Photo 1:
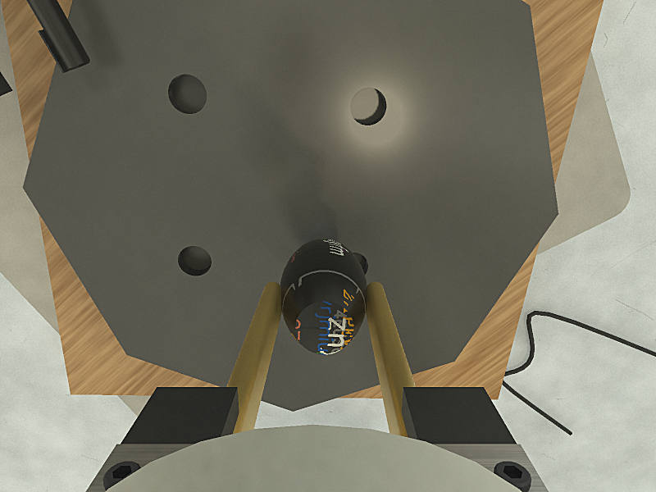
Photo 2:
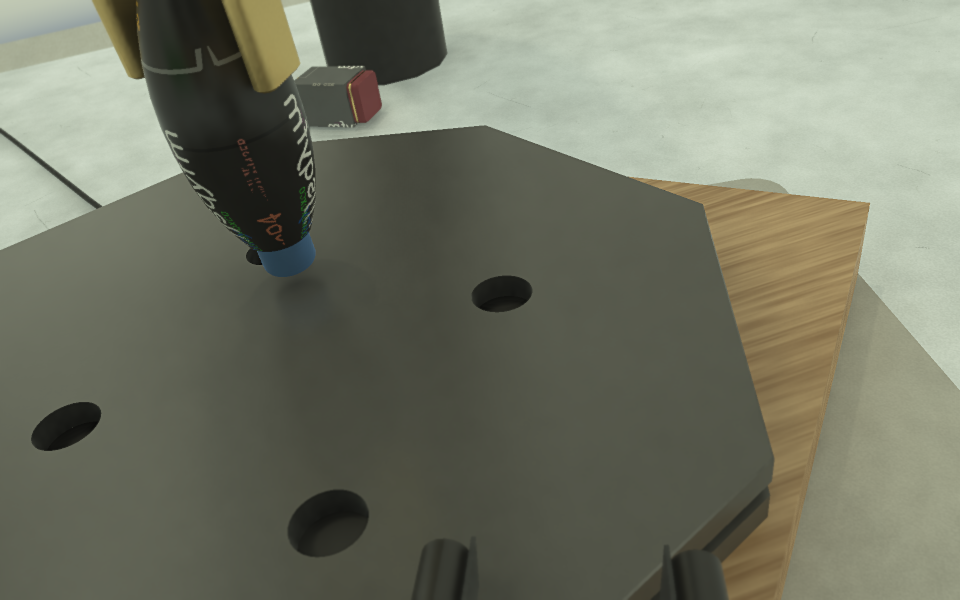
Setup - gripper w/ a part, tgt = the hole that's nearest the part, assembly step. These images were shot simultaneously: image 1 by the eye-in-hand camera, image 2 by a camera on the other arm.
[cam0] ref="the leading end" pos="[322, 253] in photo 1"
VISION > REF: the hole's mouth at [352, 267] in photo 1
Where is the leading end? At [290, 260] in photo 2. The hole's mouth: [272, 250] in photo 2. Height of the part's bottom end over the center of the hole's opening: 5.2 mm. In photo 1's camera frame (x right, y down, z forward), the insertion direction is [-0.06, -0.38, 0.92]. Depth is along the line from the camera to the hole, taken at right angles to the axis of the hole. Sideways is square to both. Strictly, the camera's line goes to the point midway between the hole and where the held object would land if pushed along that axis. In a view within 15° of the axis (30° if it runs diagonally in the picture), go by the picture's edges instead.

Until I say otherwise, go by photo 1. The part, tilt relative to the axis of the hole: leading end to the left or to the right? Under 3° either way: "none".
none
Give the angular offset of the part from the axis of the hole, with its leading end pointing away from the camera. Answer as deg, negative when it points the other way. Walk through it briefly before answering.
Leading end at [322, 253]
50 mm back along its center line: [323, 291]
If it were straight, that would be at [329, 303]
The difference has a component of 12.9 px nearer to the camera
At about 2.22 px/mm, that's 12.9 / 2.22 = 5.8 mm
Its tail end leans asin(5.8 / 50) = 7° that way, so its leading end points further from the camera
Answer: 7
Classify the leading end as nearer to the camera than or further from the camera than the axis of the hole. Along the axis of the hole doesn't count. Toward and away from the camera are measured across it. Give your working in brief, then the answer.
Photo 1: leading end at [322, 253], hole at [352, 267]
Photo 2: leading end at [290, 260], hole at [272, 250]
Let g be the gap along the axis, d the offset away from photo 1's camera, and s the offset to the right in photo 1
s ≈ -13.4 mm
In photo 1 it looks -10.2 mm out along the axis: 0.44 g + 0.9 d + 0.06 s = -10.2
In photo 2 it looks -4.3 mm out along the axis: 0.87 g + 0.4 d + 0.27 s = -4.3
Solving: g = 5.2 mm, d = -13.0 mm
Answer: Nearer
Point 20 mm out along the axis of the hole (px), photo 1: [357, 284]
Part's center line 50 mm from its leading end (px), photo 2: [230, 108]
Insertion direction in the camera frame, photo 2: [0.14, 0.79, 0.59]
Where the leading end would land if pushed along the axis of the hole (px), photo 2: [295, 274]
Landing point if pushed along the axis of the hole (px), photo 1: [322, 249]
